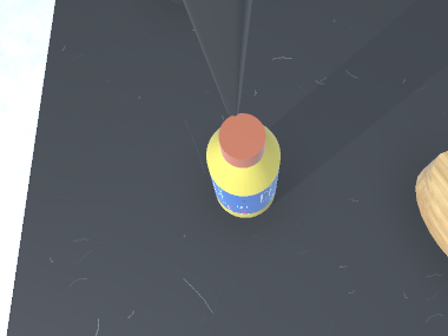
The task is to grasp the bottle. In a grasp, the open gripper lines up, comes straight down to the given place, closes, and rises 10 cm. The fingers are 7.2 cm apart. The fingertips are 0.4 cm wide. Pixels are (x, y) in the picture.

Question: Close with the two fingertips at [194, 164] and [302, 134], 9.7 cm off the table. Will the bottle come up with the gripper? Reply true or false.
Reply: true
